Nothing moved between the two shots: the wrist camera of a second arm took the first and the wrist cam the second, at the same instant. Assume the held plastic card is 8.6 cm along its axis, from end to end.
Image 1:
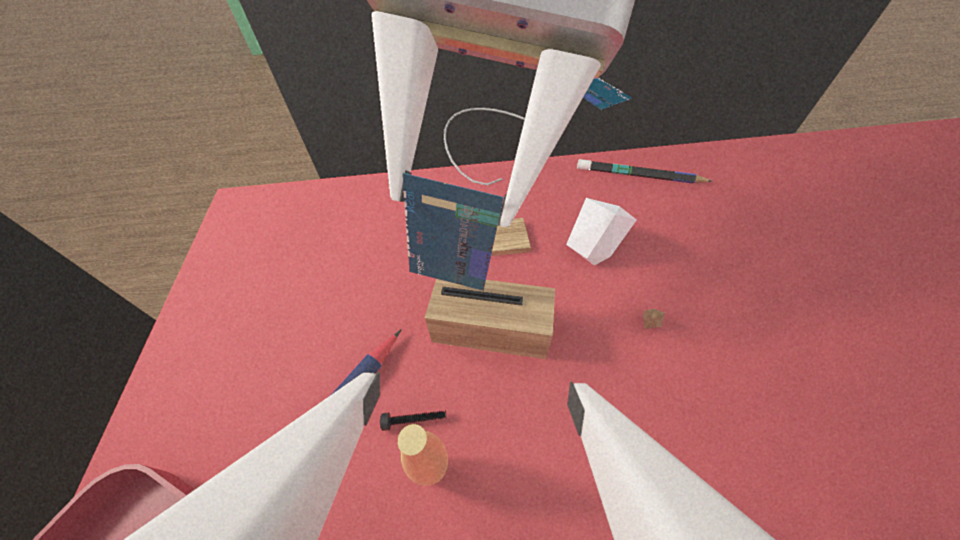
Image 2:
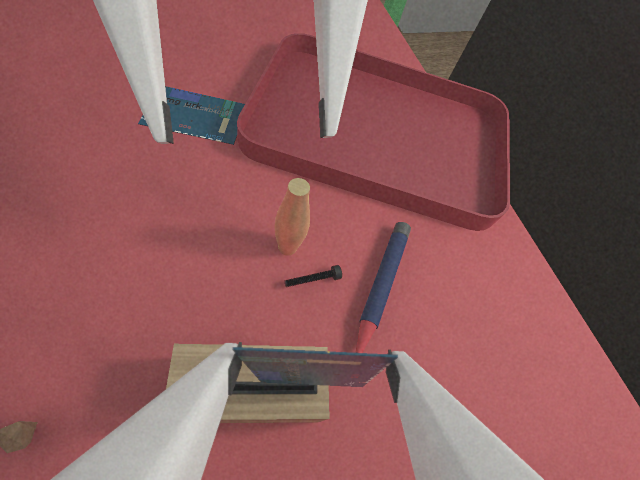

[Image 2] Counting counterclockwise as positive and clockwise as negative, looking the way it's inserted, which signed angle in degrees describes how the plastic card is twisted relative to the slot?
-3°
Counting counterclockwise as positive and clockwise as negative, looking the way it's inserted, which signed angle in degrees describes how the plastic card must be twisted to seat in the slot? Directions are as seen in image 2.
3°
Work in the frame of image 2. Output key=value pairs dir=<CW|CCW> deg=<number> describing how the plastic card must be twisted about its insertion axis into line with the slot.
dir=CCW deg=3
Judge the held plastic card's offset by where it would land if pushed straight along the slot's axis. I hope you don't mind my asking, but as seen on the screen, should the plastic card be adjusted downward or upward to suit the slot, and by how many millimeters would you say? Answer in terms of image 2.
Downward, 0.8 mm
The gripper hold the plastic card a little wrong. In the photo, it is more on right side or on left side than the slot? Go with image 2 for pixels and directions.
Right side
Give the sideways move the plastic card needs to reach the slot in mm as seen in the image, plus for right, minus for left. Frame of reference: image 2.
-24.7 mm
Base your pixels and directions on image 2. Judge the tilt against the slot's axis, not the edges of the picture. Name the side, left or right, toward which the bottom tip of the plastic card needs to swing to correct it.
left
